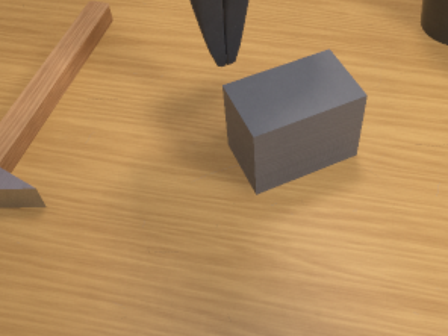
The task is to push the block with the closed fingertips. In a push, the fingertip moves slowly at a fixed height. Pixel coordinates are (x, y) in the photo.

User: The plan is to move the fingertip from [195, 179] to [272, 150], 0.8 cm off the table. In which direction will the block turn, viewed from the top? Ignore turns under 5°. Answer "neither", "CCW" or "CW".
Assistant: neither
